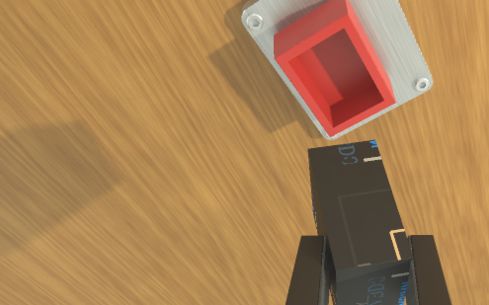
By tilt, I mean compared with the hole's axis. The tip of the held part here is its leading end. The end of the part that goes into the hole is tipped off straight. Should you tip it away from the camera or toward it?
away
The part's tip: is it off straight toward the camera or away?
Toward, by 8°.
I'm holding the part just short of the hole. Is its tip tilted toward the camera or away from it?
Toward the camera.
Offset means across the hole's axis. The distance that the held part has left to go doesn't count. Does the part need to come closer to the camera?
No.
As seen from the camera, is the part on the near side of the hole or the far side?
near
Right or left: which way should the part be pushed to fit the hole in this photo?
It should be pushed to the right.
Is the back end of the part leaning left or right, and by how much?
Right, 6°
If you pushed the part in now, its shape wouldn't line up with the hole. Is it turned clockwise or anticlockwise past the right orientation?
It's turned clockwise past it.
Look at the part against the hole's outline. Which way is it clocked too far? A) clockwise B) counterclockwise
A
